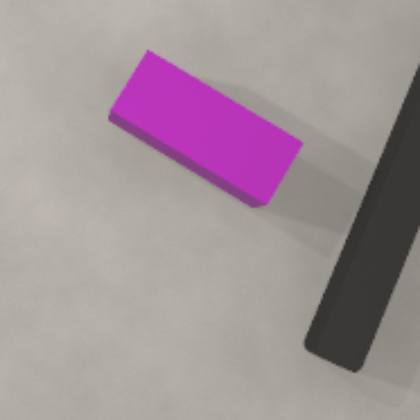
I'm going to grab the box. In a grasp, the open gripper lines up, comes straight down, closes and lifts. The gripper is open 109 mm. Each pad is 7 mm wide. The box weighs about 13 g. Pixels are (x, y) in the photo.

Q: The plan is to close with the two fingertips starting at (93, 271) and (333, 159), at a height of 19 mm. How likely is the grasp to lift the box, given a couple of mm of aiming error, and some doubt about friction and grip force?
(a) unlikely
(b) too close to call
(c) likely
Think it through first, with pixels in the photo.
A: Way in: clear.
The fingers overlap it by 5 mm from their tips.
They meet a corner or a slope.
That's too steep for friction to hold.
Answer: a
